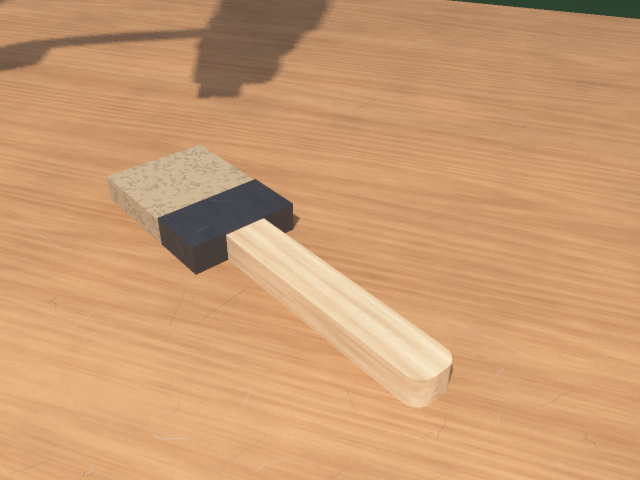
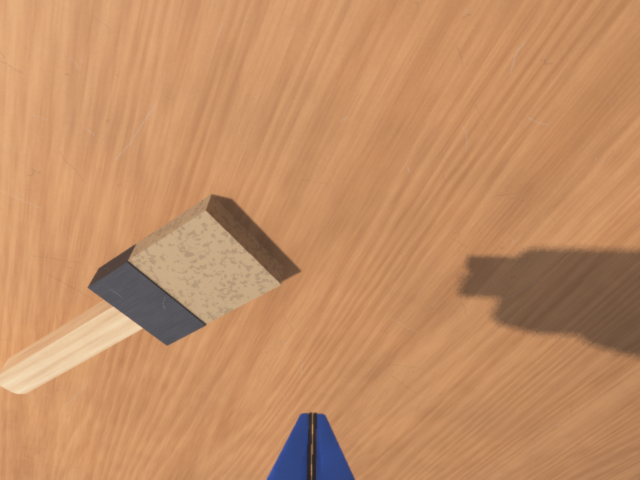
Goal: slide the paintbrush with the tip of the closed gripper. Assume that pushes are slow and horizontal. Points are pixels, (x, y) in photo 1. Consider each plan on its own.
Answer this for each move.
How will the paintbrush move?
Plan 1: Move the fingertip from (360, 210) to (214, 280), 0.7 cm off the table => It slides, and turns clockwise by about 30° (seen from above).
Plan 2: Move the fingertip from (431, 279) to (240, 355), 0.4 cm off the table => It slides, and turns clockwise by about 30° (seen from above).
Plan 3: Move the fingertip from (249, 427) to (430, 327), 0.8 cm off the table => It slides, and turns counterclockwise by about 15° (seen from above).
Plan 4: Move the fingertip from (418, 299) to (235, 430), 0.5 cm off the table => It slides, and turns clockwise by about 35° (seen from above).
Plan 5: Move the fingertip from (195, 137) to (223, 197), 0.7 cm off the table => It slides along with almost no turn.
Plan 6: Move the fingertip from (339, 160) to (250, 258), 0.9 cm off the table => It slides, and turns clockwise by about 25° (seen from above).
